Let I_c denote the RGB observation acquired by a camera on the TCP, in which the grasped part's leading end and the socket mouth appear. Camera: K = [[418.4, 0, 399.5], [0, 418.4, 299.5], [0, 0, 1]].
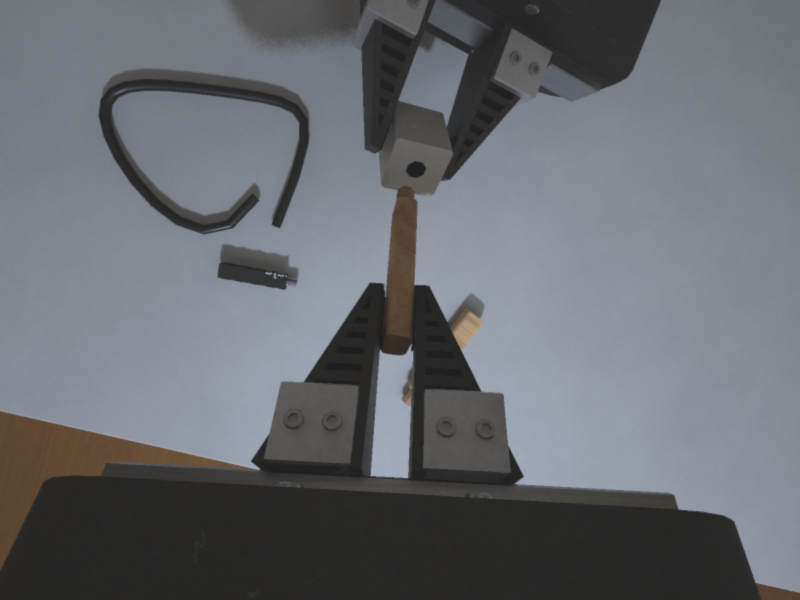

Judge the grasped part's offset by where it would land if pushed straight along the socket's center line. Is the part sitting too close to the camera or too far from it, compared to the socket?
Too far
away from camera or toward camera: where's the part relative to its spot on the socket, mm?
away from camera, 3.2 mm
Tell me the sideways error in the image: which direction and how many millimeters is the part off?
Left, 4.7 mm
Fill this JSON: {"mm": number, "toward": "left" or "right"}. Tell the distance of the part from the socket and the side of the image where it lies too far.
{"mm": 4.7, "toward": "left"}
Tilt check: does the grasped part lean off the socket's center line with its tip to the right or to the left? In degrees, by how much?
7° right
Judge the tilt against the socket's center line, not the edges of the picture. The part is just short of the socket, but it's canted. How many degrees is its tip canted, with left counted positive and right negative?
-7°
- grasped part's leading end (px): (405, 192)
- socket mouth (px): (416, 169)
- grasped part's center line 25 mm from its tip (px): (402, 246)
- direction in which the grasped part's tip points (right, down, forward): [0.05, -0.83, 0.55]
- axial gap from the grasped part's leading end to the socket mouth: 7.3 mm
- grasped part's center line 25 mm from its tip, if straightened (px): (412, 244)
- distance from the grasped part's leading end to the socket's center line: 5.7 mm
